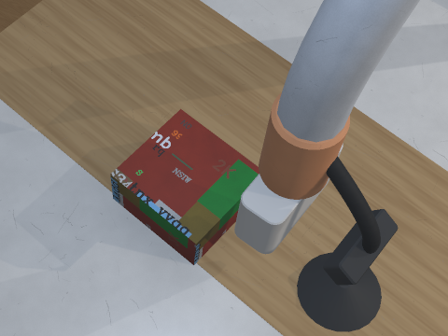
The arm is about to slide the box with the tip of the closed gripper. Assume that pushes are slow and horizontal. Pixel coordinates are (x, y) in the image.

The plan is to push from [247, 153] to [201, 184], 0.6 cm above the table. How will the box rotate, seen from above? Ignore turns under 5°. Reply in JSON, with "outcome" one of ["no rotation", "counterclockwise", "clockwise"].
{"outcome": "no rotation"}

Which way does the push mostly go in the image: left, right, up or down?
left
